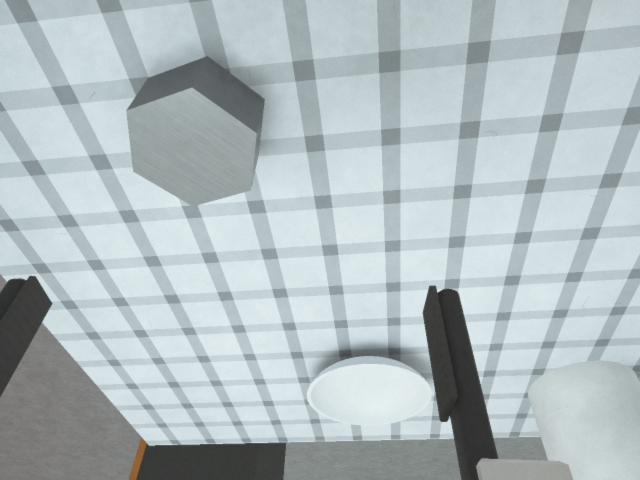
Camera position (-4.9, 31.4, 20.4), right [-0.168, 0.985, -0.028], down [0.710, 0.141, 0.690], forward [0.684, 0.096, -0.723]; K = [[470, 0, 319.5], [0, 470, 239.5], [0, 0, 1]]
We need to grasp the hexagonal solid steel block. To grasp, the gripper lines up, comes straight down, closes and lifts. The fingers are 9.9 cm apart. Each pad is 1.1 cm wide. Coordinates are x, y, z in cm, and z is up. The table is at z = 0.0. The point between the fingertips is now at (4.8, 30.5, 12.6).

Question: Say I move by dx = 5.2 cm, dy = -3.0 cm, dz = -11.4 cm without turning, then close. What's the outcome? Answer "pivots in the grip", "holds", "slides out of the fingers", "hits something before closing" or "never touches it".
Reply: slides out of the fingers

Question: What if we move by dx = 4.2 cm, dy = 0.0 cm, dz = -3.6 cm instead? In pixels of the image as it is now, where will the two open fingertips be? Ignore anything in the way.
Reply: (114, 286) and (376, 292)

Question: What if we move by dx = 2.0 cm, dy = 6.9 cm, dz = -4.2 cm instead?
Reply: (304, 261) and (574, 267)
